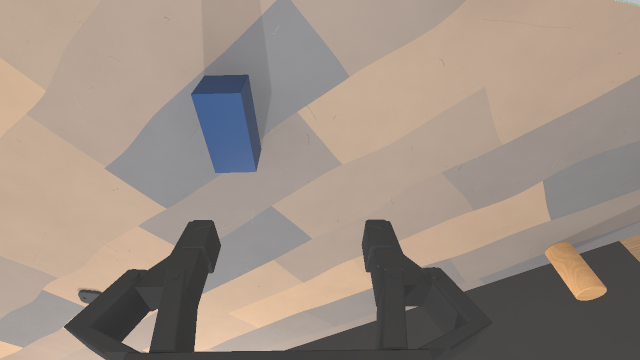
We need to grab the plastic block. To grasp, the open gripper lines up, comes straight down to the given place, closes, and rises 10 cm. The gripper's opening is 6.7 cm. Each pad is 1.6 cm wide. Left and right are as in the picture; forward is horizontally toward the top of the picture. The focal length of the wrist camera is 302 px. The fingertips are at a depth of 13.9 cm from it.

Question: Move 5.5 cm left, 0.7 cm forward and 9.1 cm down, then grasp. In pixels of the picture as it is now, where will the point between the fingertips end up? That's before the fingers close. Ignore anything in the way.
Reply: (216, 122)

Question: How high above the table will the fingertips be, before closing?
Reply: 1.0 cm

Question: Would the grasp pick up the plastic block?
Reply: Yes.

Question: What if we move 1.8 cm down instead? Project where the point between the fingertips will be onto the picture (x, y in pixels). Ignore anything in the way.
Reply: (293, 204)

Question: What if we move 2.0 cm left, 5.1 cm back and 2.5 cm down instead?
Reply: (266, 255)

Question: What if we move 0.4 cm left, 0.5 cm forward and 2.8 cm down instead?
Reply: (285, 185)

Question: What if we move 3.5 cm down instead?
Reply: (294, 183)
